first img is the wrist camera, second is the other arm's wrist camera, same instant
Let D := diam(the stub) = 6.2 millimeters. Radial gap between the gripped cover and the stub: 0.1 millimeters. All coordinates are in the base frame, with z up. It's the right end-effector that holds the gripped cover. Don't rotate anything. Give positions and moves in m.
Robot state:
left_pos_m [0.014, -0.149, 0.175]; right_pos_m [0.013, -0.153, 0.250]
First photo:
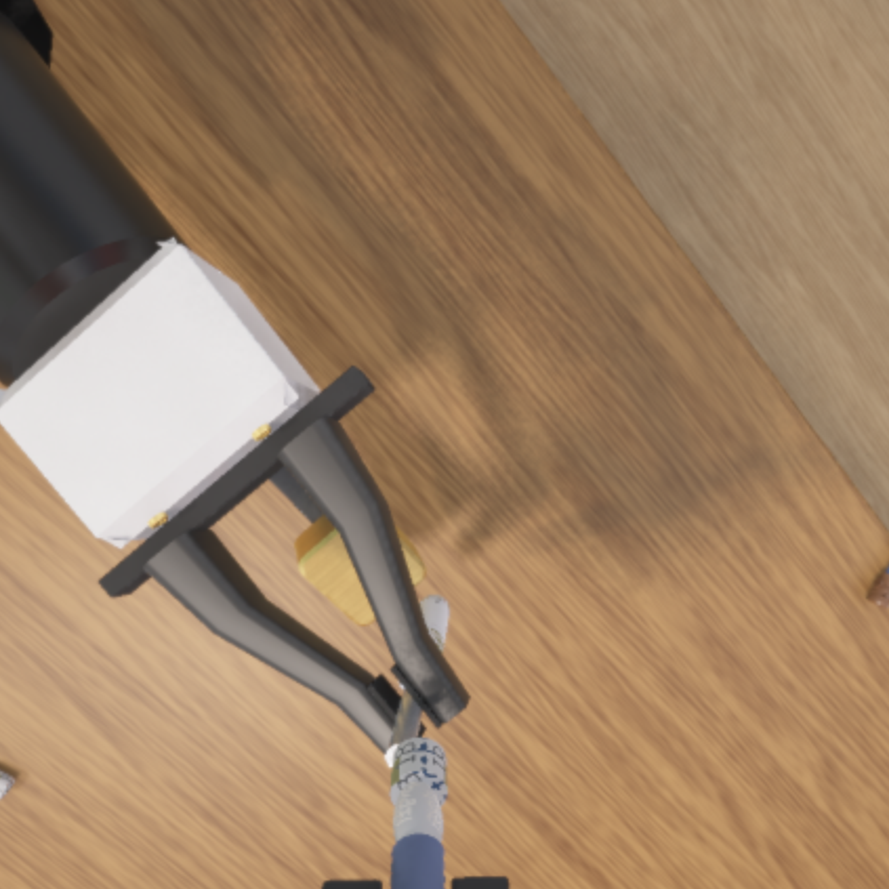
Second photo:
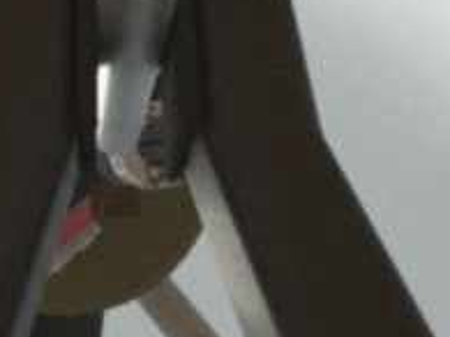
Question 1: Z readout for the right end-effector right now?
0.250
